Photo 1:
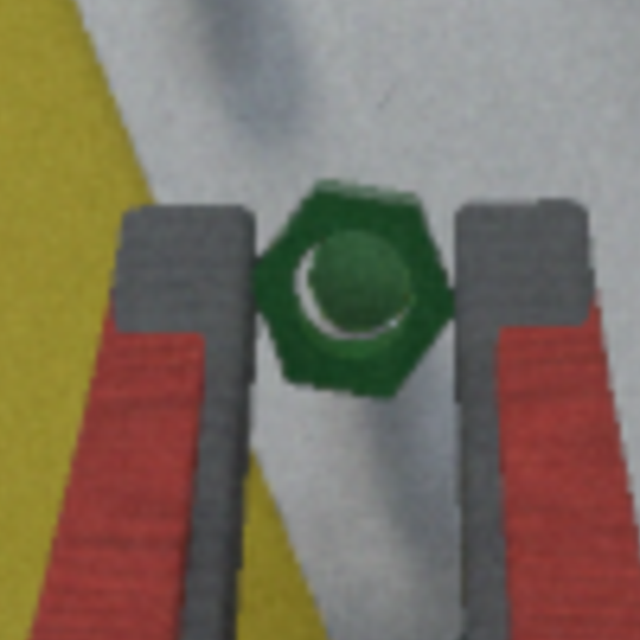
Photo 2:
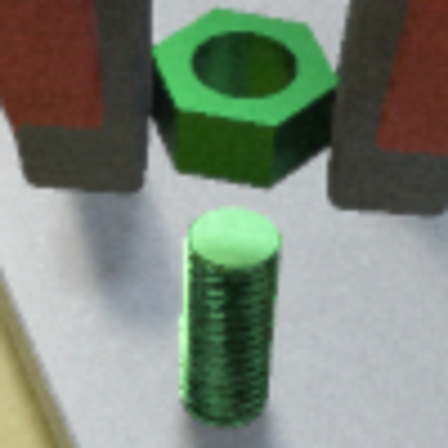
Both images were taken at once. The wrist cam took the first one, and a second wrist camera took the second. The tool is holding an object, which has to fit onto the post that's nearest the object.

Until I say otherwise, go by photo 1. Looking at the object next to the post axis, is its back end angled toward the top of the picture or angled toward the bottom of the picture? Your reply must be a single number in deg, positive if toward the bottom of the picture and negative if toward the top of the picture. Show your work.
Leading end at (354, 278)
10 mm back along its center line: (351, 310)
If it were straight, that would be at (350, 302)
The difference has a component of 8.0 px toward the bottom of the picture
At about 21.36 px/mm, that's 8.0 / 21.36 = 0.4 mm
Its back end leans asin(0.4 / 10) = 2° that way, so its leading end points toward the top of the picture
Answer: 2

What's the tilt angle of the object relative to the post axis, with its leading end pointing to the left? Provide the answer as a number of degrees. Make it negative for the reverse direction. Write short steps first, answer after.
Leading end at (354, 278)
10 mm back along its center line: (351, 310)
If it were straight, that would be at (350, 302)
The difference has a component of 1.5 px to the right
At about 19.73 px/mm, that's 1.5 / 19.73 = 0.1 mm
Its back end leans asin(0.1 / 10) = 1° that way, so its leading end points to the left
Answer: 1
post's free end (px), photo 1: (359, 278)
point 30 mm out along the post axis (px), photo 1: (344, 357)
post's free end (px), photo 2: (234, 236)
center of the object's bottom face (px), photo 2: (239, 132)
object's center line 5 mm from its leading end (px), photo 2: (244, 65)
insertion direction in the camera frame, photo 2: [-0.05, 0.72, 0.69]
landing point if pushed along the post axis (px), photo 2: (233, 227)
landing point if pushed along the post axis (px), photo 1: (358, 262)
